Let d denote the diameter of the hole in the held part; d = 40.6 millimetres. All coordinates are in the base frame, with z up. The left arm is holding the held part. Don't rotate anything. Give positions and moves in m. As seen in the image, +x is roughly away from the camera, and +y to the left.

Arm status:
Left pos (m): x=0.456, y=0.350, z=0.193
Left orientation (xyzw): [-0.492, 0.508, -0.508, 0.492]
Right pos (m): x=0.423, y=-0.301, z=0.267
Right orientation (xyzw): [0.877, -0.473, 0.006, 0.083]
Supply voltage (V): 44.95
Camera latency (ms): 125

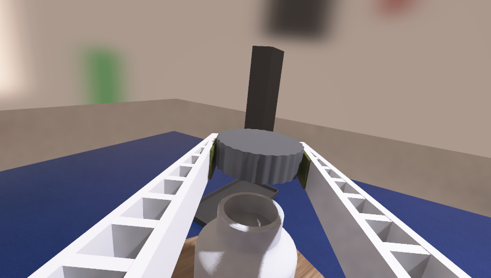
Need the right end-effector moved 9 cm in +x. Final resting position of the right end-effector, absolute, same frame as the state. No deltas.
x=0.513, y=-0.301, z=0.267

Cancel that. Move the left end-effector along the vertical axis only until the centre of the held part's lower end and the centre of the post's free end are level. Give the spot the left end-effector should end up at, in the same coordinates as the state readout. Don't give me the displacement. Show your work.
Now at x=0.456, y=0.350, z=0.193
Move by x=0.000, y=0.000, z=-0.028
x: 0.456 + 0.000 = 0.456
y: 0.350 + 0.000 = 0.350
z: 0.193 - 0.028 = 0.165
Answer: x=0.456, y=0.350, z=0.165

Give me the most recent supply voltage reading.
44.95 V
